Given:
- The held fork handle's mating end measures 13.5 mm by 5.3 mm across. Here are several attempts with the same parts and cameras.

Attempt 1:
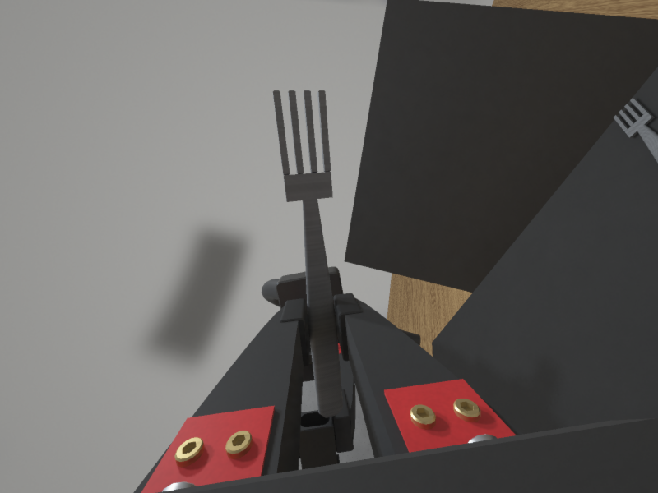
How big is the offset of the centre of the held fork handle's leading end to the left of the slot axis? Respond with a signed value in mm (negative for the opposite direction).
-9.1
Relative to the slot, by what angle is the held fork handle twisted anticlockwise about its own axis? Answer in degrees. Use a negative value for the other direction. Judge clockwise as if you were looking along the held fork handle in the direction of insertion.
9
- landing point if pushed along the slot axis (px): [331, 416]
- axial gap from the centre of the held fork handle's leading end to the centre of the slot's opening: 2.1 mm

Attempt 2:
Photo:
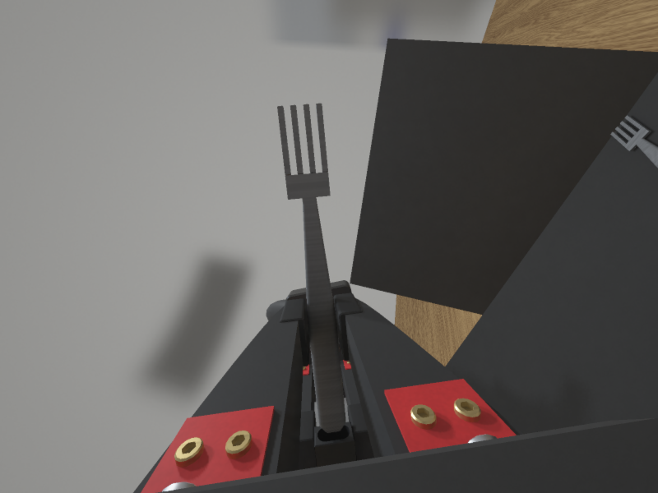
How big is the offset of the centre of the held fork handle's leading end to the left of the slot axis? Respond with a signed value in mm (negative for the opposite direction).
0.0
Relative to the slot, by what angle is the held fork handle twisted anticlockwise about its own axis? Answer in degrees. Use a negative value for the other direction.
0
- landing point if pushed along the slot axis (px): [333, 432]
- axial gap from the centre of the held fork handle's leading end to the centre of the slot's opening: 2.1 mm

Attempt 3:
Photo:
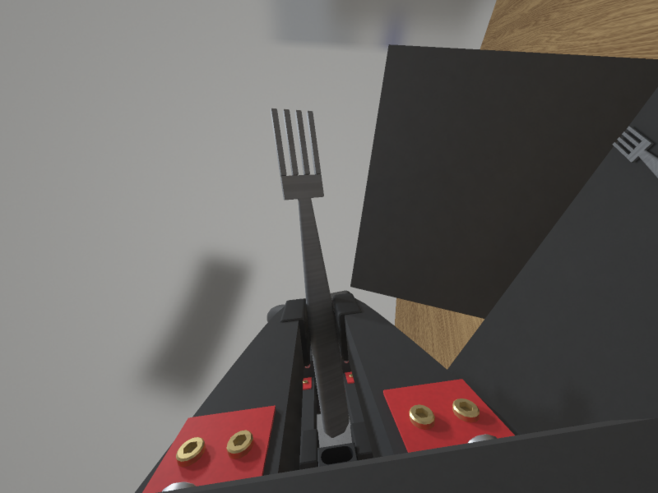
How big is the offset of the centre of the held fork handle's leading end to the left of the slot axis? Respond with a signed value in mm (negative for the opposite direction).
-1.3
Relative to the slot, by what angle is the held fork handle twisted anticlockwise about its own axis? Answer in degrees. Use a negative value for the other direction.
20
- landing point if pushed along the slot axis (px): [339, 456]
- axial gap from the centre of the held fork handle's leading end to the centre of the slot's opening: 13.2 mm

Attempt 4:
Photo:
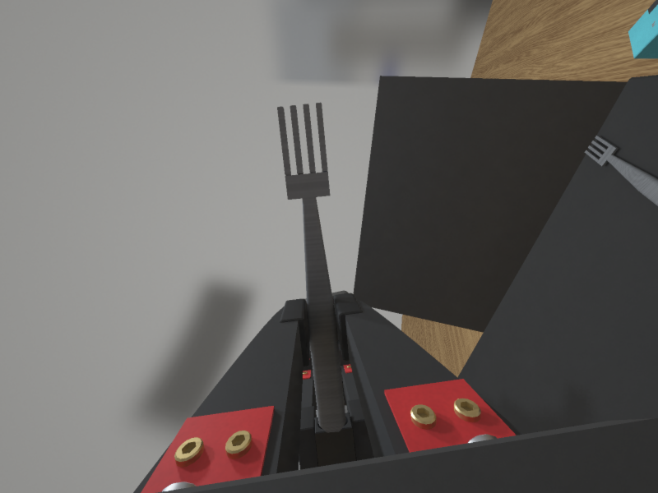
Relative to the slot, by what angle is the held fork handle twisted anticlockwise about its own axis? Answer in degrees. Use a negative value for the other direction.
-4
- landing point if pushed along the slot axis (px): [333, 432]
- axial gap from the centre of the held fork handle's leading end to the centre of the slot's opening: 1.9 mm

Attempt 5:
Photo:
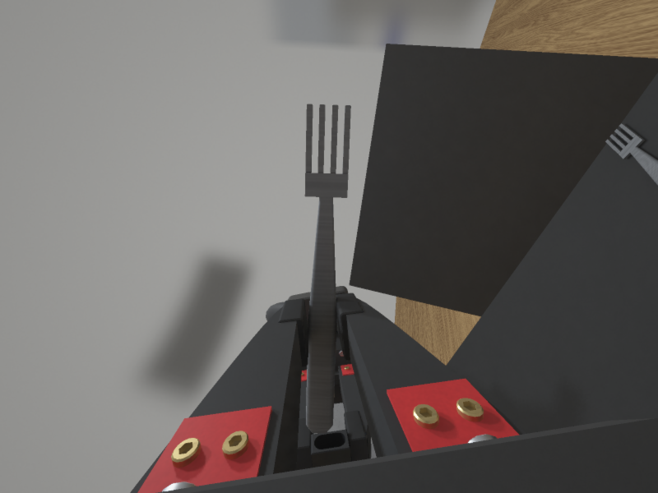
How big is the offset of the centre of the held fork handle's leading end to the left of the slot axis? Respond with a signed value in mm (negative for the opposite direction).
4.7
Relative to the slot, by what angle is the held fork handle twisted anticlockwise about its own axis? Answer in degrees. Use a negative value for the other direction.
-4
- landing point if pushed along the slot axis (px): [321, 446]
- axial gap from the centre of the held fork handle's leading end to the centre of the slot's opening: 9.0 mm
